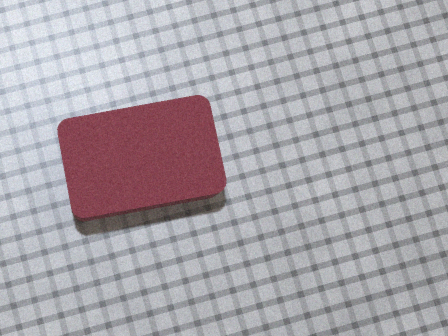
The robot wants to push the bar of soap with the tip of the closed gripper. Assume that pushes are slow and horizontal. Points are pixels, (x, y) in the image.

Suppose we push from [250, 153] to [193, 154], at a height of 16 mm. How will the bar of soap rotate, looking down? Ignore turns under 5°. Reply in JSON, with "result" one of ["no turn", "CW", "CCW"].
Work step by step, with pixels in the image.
In the image, it goes mostly left.
The center of mass is at [140, 159].
The push's line passes through the center of mass.
Pushing left, through the center of mass, slides it with almost no turn.
Answer: {"result": "no turn"}
